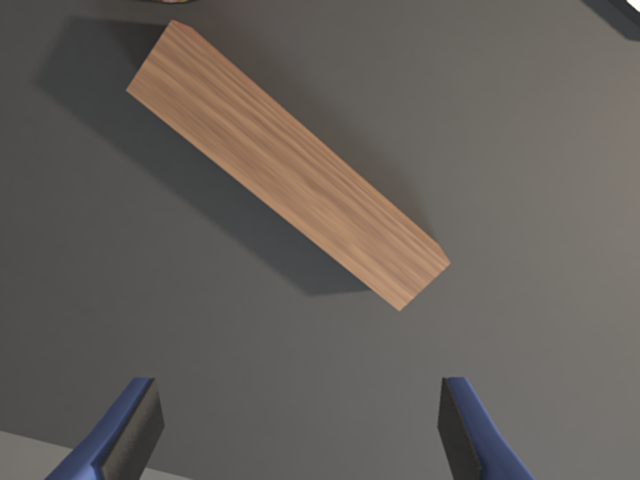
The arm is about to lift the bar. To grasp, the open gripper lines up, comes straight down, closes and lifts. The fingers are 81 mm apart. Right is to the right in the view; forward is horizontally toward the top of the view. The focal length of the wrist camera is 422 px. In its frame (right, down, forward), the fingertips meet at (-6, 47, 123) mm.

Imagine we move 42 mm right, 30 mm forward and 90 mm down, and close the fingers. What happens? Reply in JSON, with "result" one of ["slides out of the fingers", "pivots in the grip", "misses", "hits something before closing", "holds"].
{"result": "hits something before closing"}

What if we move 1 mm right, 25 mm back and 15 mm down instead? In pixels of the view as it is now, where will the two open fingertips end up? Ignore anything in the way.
(188, 428) and (423, 429)

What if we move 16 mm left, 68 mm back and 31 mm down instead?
(172, 478) and (366, 479)

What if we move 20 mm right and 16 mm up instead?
(213, 448) and (533, 449)

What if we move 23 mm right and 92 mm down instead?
(277, 271) and (441, 269)

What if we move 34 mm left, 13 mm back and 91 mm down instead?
(165, 294) and (325, 293)

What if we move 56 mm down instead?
(211, 307) and (406, 306)
